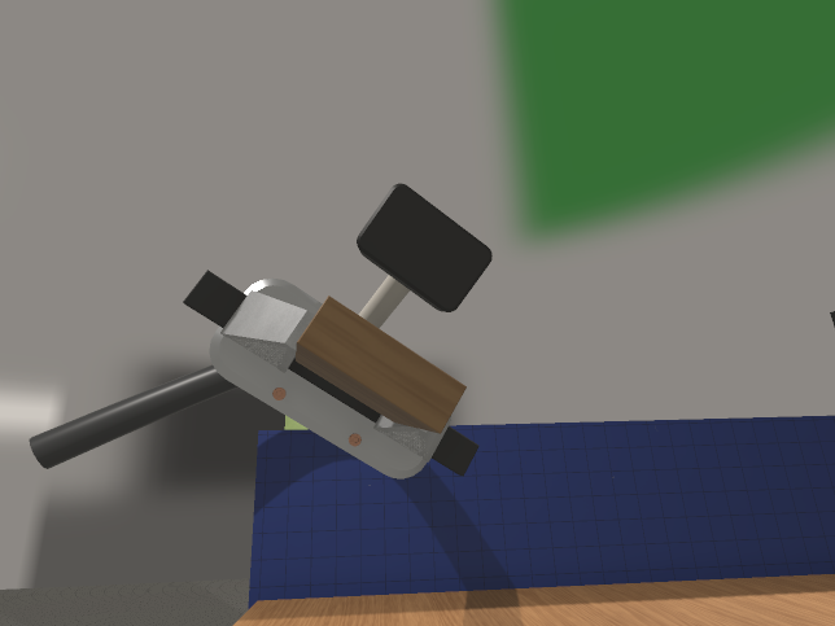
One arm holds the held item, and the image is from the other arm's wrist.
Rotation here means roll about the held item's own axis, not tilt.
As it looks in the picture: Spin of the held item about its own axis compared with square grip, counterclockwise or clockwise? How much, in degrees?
0 degrees

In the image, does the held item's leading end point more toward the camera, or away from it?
Toward
